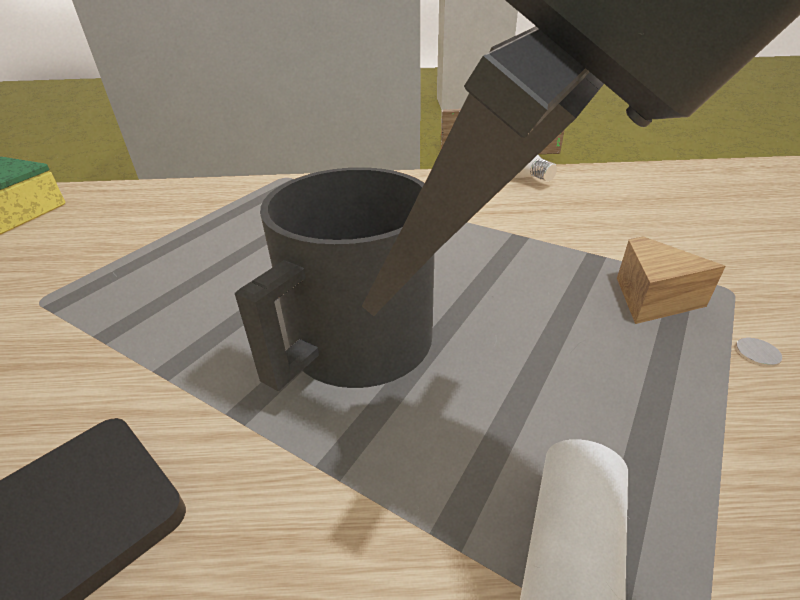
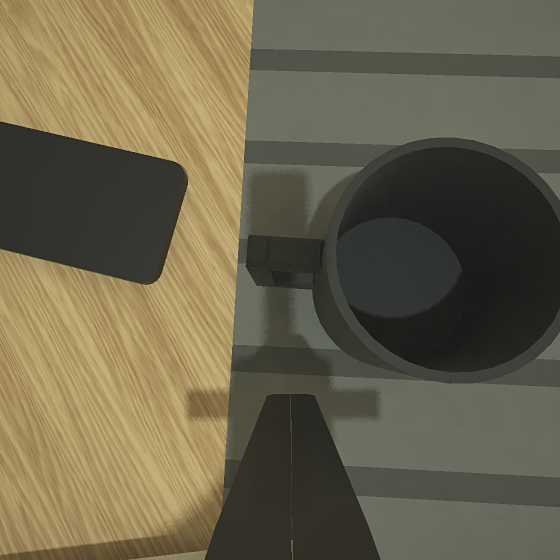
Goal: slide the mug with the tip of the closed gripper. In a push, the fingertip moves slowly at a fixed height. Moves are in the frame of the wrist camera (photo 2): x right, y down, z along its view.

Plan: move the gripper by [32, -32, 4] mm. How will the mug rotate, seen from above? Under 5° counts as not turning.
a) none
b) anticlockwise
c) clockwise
a

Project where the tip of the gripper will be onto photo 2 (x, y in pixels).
[382, 303]
